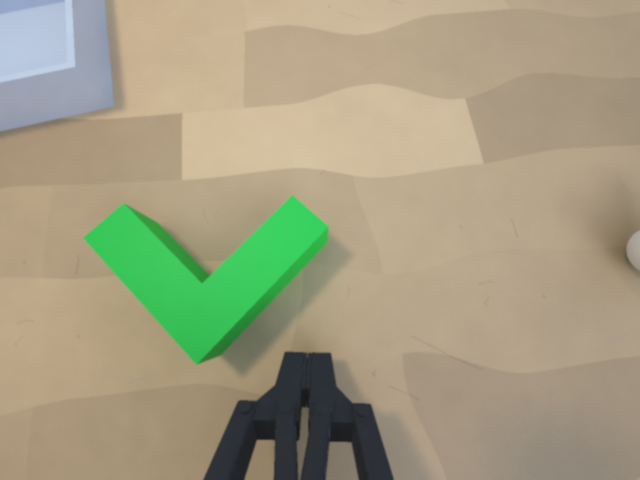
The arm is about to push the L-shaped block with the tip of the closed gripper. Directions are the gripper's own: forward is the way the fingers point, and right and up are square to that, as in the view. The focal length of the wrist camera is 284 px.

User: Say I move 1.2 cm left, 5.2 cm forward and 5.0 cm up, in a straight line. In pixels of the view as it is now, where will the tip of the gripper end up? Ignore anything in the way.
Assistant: (289, 217)

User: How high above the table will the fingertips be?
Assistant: 1.1 cm

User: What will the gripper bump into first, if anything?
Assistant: The L-shaped block
